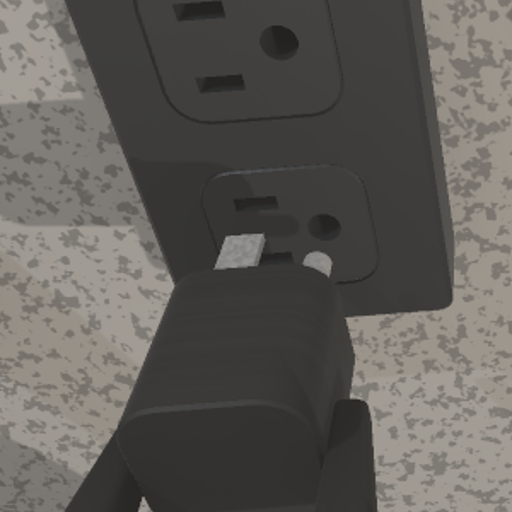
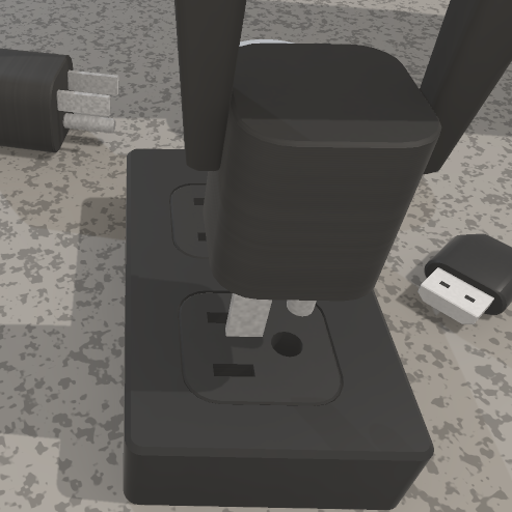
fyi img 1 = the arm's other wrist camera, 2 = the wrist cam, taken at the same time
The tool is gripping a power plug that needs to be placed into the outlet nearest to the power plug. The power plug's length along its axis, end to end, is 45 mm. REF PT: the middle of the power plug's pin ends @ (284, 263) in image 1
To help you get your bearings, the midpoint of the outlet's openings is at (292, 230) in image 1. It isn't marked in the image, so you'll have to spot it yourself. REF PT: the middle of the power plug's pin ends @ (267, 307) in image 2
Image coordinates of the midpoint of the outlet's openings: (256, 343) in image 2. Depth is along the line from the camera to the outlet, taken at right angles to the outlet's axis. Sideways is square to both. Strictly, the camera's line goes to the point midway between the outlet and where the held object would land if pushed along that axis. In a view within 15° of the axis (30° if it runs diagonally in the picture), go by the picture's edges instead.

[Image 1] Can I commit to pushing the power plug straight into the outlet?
Yes. It's lined up and straight, so slide it straight in.
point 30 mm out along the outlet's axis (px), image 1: (261, 344)
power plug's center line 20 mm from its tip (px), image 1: (263, 343)
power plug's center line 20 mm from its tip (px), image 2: (288, 226)
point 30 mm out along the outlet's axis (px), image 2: (286, 227)
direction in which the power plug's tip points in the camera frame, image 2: [0.00, 0.72, 0.69]
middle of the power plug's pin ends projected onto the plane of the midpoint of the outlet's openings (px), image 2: (258, 342)
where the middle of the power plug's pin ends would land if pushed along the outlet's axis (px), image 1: (293, 228)

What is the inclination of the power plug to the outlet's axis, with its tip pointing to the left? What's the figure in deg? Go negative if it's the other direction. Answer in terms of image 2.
0
